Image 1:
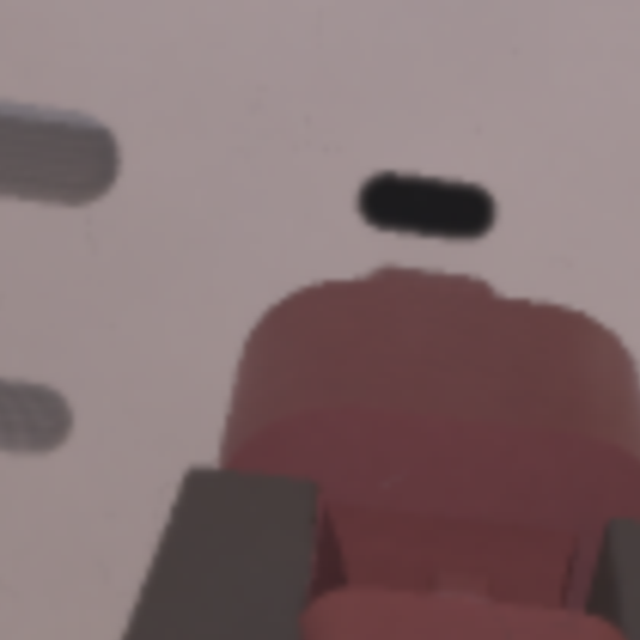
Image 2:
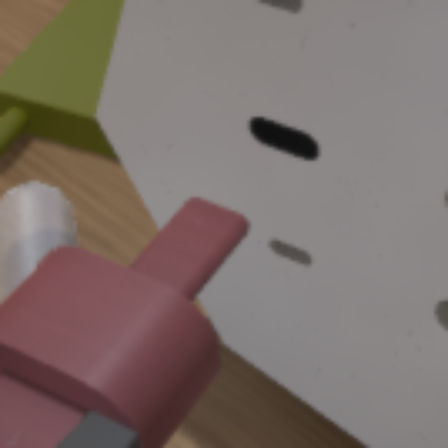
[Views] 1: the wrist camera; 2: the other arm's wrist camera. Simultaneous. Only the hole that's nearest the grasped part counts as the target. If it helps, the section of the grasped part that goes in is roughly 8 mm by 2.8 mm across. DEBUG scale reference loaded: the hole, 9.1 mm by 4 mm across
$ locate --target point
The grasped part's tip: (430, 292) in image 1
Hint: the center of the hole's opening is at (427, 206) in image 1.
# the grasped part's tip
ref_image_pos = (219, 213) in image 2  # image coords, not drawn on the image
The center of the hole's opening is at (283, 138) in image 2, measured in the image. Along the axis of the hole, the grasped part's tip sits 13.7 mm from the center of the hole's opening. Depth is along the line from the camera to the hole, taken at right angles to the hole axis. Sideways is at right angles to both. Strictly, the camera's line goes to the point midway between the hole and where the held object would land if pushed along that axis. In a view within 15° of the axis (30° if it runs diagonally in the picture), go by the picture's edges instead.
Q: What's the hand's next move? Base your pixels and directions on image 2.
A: It's lined up and straight, so slide it straight in.
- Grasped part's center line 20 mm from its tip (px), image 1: (438, 469)
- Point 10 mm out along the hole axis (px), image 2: (237, 192)
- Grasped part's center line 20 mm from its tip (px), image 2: (110, 343)
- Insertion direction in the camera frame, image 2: [0.48, -0.67, 0.57]
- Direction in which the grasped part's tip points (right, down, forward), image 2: [0.48, -0.67, 0.57]
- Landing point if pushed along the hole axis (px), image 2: (283, 138)
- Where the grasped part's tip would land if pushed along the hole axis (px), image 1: (427, 206)
